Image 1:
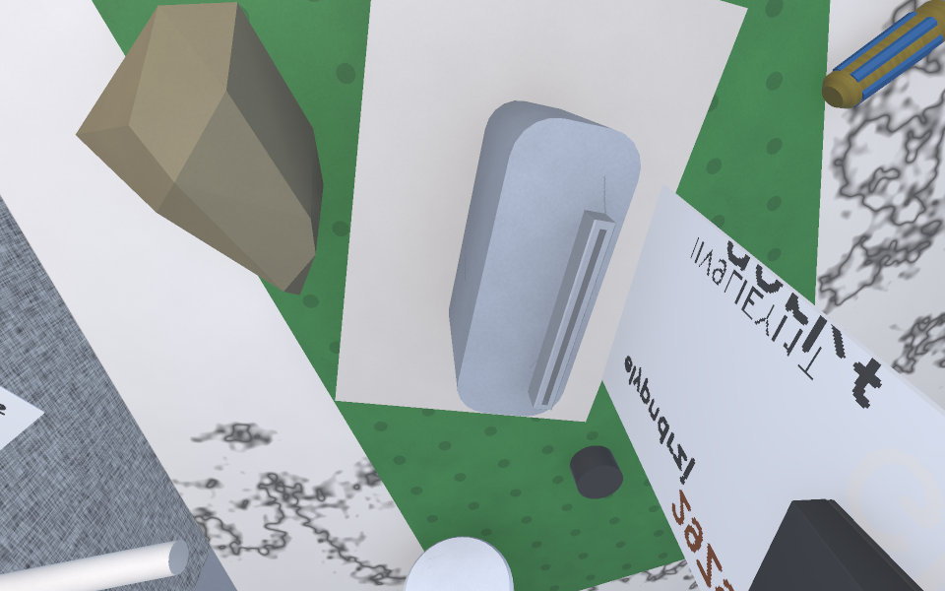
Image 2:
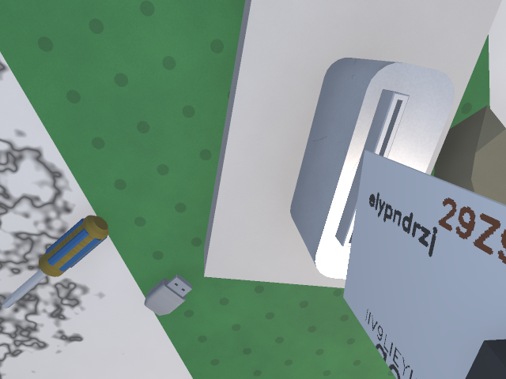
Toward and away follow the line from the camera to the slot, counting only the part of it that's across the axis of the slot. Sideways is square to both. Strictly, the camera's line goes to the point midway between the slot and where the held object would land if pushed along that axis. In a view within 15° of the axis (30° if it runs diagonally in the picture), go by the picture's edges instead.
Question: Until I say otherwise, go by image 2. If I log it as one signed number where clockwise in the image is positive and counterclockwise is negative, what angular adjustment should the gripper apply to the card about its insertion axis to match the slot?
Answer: 7.3°
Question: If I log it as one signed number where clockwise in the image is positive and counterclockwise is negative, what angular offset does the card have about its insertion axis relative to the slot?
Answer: -7.3°
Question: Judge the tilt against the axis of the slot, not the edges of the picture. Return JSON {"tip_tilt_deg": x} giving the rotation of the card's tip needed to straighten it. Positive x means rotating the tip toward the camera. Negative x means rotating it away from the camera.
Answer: {"tip_tilt_deg": 4.1}
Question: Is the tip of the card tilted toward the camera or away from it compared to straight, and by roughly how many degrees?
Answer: Away from the camera, 4.1°
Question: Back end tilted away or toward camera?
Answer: toward
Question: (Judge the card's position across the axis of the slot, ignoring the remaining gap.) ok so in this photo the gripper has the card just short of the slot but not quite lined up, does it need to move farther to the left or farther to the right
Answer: farther to the right
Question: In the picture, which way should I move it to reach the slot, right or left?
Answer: right
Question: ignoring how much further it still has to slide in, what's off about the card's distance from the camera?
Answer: it's too far
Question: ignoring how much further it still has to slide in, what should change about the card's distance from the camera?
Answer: make it closer
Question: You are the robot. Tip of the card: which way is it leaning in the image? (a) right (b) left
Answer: b
